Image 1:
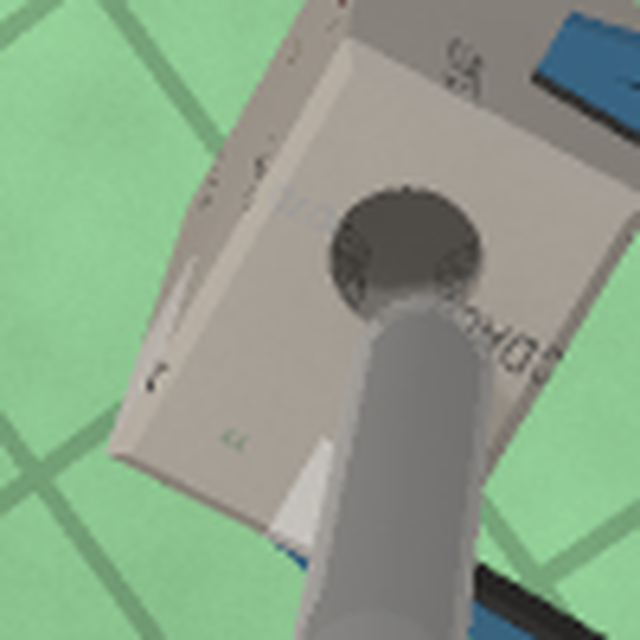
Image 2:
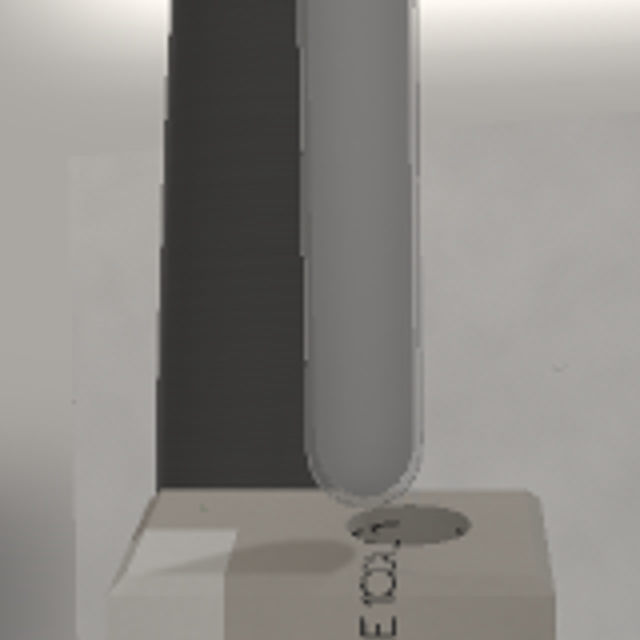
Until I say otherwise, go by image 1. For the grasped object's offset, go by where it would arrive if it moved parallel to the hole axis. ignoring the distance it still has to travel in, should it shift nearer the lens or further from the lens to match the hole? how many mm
nearer the lens, 4.3 mm
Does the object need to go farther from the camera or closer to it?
Closer to the camera, by 4.3 mm.
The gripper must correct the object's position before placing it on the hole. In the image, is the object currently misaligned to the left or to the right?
To the right
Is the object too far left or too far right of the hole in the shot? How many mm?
Right, 2.0 mm
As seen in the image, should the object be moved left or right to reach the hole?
Left
